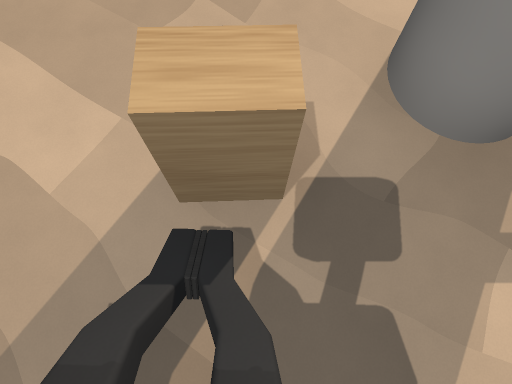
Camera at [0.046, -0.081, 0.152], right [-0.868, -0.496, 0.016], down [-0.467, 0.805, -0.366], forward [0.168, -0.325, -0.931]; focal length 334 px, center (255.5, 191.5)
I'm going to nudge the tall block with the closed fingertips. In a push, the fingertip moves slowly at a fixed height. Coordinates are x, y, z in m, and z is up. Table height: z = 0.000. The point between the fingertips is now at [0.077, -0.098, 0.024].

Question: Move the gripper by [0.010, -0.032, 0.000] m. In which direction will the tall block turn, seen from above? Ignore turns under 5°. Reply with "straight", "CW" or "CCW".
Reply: straight

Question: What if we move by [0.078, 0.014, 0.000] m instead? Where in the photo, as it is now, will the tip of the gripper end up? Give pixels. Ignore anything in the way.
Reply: [26, 176]
